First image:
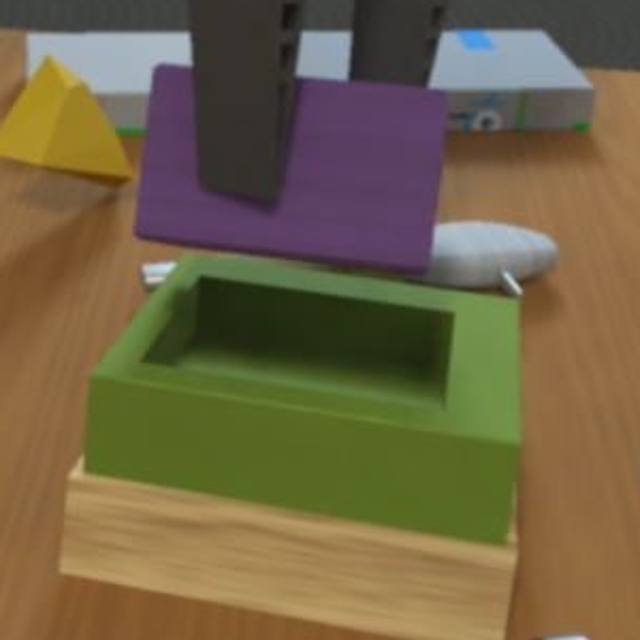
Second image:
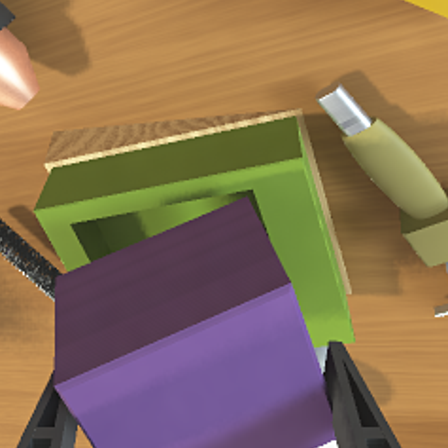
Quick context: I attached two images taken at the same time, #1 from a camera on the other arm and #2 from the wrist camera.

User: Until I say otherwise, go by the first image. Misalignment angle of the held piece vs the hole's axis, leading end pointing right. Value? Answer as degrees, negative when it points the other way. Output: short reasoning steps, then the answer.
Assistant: Leading end at (291, 259)
20 mm back along its center line: (307, 130)
If it were straight, that would be at (305, 132)
The difference has a component of 1.1 px right
At about 6.62 px/mm, that's 1.1 / 6.62 = 0.2 mm
Its tail end leans asin(0.2 / 20) = 1° that way, so its leading end points left
Final answer: -1
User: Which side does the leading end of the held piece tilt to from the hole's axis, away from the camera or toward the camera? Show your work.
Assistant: If it were straight, the held piece would be seen about 73° from end-on
It's seen about 91° from end-on
Its tail end leans 91 - 73 = 18° away from the camera, so its leading end points toward the camera
Final answer: Toward
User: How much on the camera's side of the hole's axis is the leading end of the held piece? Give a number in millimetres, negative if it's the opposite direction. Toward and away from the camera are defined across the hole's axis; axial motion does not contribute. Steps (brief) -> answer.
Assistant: The first image: leading end at (291, 259), hole at (308, 335)
The second image: leading end at (184, 303), hole at (187, 274)
Let g be the gap along the axis, d the offset away from the first image's camera, and s the offset to the right in the first image
s ≈ -3.9 mm
In the first image it looks 11.3 mm out along the axis: 0.94 g + 0.34 d = 11.3
In the second image it looks -0.2 mm across the axis (right is positive): 0.89 d + 0.46 s = -0.2
Solving: g = 11.4 mm, d = 1.8 mm
Final answer: -1.8
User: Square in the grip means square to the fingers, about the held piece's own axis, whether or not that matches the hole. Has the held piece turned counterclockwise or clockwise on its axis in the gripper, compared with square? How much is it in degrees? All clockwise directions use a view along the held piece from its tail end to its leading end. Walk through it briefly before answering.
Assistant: Across its leading end, its midline runs from (165, 244) to (422, 275)
Square in the fingers, that would run from (178, 246) to (414, 273)
So it's rolled about 19° counterclockwise
Final answer: 19 degrees counterclockwise
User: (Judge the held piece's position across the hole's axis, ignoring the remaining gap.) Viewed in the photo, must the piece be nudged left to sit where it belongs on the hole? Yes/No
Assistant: No
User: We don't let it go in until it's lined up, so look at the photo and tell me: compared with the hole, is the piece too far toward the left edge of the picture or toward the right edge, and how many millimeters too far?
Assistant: Toward the left edge, 3.9 mm
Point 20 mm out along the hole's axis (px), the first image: (322, 211)
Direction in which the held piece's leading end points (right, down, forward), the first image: [-0.12, 0.99, 0.00]
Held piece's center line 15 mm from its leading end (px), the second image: (199, 364)
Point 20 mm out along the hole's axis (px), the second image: (180, 354)
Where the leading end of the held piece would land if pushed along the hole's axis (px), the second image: (188, 261)
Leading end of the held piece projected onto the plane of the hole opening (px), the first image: (283, 328)
